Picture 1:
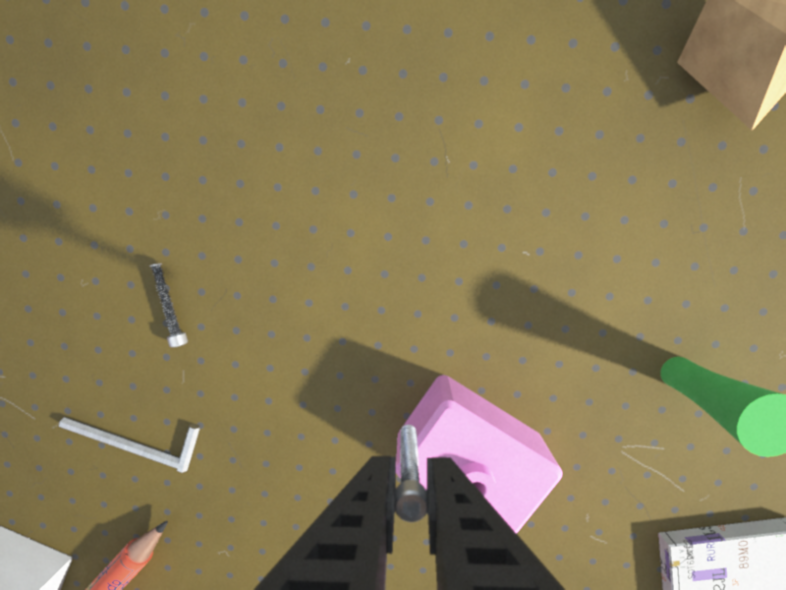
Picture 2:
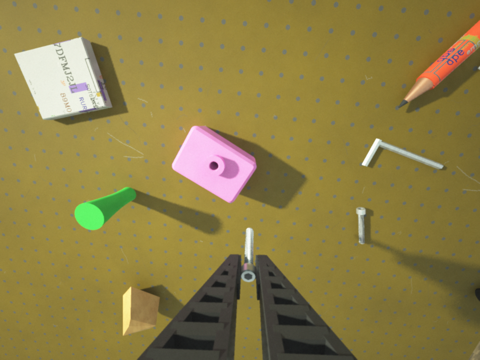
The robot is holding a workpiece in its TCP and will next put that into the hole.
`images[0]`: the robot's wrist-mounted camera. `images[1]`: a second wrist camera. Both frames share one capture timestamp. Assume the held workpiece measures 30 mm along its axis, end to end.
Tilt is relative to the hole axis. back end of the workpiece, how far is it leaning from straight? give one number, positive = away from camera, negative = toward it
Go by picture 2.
+3.6°
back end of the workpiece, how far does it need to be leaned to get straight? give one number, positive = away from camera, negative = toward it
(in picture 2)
-3.6°
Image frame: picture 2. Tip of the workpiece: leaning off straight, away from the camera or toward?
Toward
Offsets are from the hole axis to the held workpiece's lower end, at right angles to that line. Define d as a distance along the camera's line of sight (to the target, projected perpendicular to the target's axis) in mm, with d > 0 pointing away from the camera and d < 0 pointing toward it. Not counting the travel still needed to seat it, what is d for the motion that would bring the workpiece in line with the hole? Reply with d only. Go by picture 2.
-24.6
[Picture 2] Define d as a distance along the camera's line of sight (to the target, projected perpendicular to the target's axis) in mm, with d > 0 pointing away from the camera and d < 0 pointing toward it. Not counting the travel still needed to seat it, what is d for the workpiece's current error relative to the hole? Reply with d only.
24.6
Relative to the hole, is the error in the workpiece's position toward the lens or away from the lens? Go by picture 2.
Away from the lens
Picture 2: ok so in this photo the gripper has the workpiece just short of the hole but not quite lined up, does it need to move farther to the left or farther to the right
farther to the left
